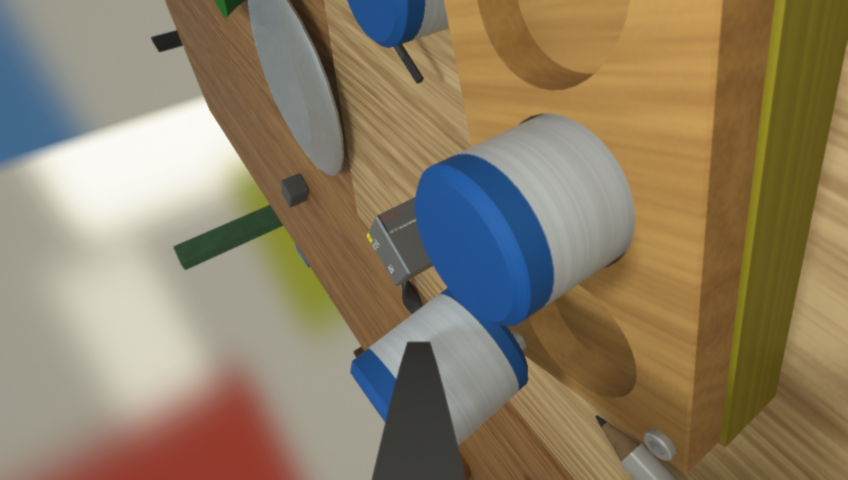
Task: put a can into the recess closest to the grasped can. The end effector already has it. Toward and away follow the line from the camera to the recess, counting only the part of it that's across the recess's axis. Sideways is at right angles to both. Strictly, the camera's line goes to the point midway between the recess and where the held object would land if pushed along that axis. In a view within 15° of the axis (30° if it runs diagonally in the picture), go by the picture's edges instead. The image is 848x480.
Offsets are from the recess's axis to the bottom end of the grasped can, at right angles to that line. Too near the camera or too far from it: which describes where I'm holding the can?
Too far from it.
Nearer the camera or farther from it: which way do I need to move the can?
Nearer the camera.
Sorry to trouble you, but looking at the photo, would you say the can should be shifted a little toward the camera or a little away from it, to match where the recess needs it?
toward
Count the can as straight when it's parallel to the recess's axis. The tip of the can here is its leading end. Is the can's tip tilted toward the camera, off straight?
Yes.
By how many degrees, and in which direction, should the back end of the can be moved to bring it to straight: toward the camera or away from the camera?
6°, toward the camera
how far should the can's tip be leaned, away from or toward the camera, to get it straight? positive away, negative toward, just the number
+6°
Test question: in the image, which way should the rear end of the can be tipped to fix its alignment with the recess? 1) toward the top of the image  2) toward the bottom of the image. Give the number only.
1
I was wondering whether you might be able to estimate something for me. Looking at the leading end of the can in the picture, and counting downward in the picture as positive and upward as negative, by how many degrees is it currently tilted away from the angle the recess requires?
-6°
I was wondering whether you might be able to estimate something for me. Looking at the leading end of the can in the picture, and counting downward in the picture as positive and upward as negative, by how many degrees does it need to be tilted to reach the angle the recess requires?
+6°
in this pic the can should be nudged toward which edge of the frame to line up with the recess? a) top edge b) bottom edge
b
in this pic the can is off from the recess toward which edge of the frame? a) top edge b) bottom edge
a
